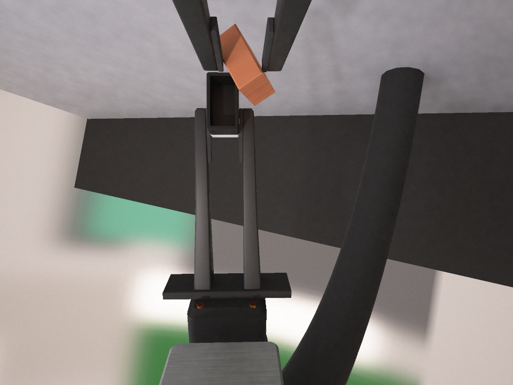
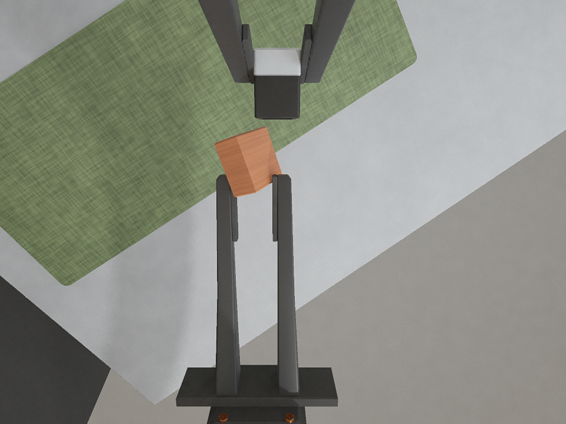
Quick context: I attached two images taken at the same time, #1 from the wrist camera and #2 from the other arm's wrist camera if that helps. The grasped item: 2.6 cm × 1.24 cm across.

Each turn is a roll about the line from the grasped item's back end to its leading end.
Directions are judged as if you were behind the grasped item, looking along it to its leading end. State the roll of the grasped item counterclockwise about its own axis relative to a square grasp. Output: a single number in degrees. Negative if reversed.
+29
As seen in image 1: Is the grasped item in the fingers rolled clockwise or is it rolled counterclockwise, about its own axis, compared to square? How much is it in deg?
29° counterclockwise
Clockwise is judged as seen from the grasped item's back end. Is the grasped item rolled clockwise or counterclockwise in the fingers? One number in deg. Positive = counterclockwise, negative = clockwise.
+29
